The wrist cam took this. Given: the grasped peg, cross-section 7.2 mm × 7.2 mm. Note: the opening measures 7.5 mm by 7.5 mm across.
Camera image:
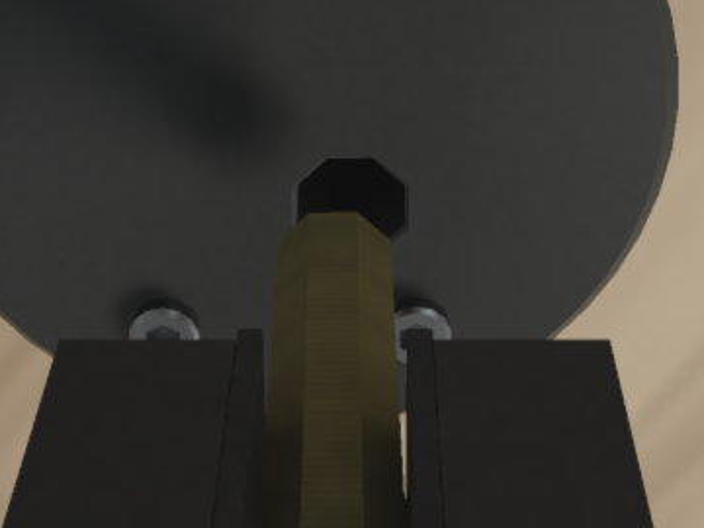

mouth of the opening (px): (350, 207)
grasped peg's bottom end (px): (333, 261)
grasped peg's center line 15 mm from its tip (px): (333, 424)
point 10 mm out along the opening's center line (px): (349, 297)
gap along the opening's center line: 7 mm
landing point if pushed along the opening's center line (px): (335, 199)
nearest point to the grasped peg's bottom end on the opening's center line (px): (349, 270)
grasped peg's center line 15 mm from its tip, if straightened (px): (329, 422)
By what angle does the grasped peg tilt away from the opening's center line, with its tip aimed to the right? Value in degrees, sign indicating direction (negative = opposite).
-1
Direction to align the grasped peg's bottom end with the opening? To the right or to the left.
right
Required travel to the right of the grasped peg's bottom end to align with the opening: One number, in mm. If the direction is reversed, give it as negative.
1
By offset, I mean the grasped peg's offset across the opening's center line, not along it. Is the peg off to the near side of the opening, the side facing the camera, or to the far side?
near
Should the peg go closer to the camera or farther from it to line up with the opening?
Farther
